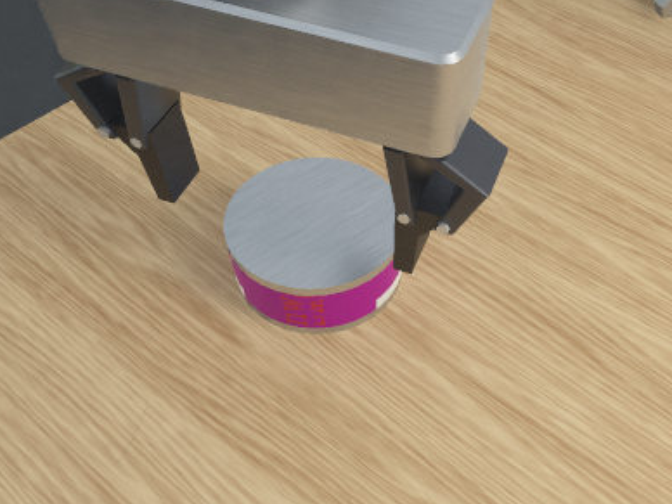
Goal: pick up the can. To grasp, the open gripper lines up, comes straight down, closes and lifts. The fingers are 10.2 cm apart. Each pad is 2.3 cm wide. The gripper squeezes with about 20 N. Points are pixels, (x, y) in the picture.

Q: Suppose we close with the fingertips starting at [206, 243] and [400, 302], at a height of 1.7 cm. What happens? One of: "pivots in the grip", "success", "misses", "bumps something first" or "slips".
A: success
